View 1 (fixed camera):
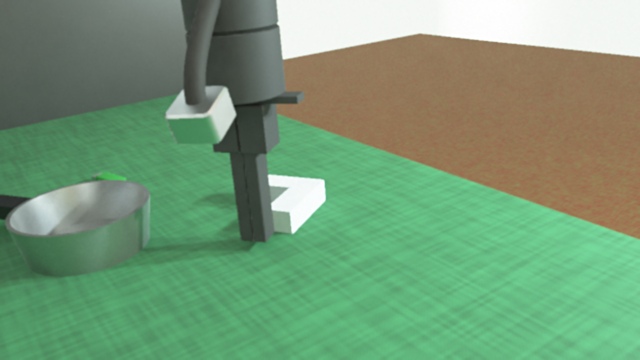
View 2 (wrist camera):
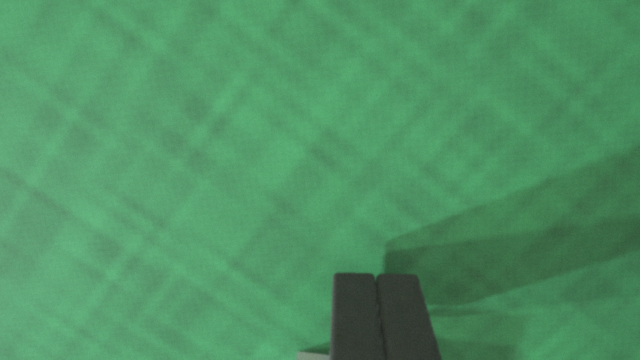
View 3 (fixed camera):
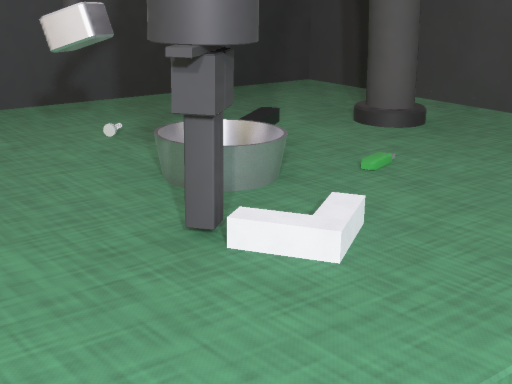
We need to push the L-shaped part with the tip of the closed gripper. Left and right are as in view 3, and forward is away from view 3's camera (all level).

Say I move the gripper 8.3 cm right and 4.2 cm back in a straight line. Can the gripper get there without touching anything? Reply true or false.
false
